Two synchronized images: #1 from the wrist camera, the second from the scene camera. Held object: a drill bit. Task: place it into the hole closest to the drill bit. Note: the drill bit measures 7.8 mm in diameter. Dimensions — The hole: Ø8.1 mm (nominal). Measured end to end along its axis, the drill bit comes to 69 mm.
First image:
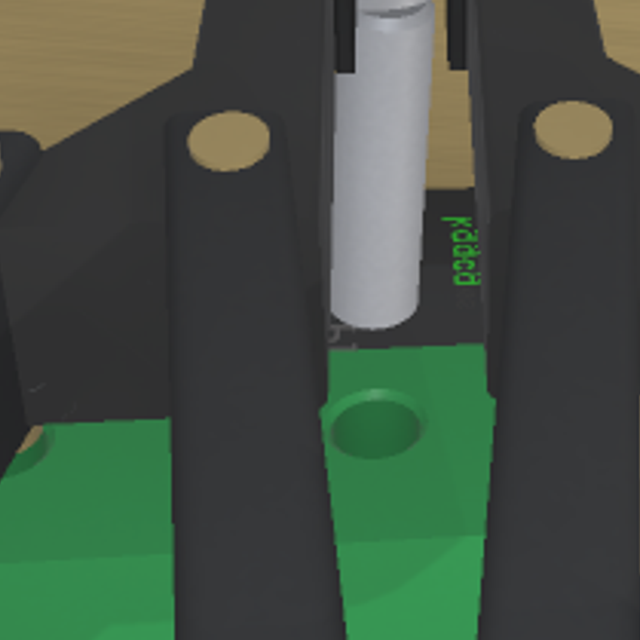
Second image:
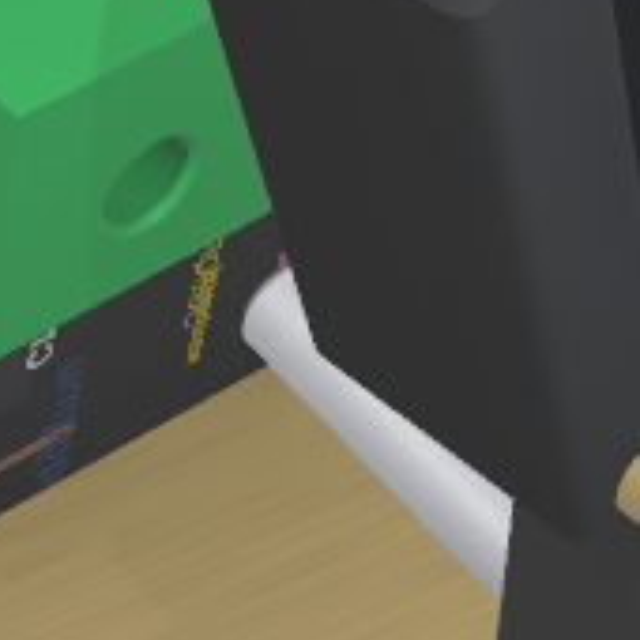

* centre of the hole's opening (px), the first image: (375, 423)
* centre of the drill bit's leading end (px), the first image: (372, 307)
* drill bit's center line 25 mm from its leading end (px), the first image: (384, 62)
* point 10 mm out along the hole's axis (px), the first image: (373, 335)
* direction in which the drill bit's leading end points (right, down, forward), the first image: [-0.11, 0.89, 0.45]
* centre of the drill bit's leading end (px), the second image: (280, 296)
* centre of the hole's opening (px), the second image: (150, 187)
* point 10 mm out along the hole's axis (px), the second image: (244, 271)
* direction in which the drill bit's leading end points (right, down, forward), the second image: [-0.50, -0.66, 0.56]
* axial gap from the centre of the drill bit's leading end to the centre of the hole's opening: 14 mm
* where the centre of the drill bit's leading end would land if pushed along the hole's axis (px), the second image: (152, 180)
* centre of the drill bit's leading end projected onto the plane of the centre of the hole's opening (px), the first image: (375, 428)
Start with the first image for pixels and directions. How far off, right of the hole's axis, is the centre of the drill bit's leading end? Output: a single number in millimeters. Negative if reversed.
0
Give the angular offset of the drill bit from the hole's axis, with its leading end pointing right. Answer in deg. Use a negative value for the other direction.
-3
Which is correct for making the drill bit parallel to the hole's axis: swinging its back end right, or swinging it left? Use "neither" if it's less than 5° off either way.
neither
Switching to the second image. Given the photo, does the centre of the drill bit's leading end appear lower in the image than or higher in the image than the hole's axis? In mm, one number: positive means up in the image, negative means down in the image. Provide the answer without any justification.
0
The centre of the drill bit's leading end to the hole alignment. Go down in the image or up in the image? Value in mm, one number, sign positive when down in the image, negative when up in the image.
0
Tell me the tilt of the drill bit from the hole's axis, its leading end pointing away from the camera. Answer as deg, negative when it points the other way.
2
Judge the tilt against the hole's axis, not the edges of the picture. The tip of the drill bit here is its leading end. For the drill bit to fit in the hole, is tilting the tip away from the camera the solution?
No
